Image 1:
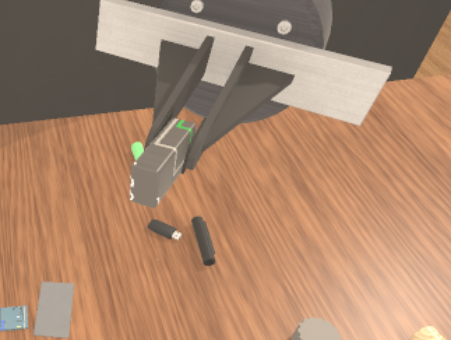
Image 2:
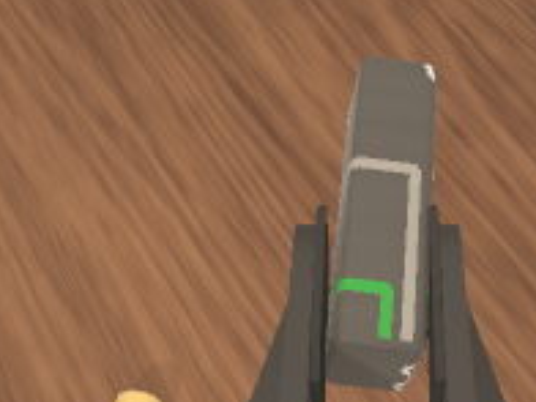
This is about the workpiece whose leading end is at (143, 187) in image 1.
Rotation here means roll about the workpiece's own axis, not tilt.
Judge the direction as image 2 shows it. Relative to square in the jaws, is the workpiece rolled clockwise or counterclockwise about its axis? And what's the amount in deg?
Clockwise, 8°

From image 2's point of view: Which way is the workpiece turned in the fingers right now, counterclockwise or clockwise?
Clockwise

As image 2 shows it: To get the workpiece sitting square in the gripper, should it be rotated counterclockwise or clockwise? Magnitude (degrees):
Counterclockwise, 8°

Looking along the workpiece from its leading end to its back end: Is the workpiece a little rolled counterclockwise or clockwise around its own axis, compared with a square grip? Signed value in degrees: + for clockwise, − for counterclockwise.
-8
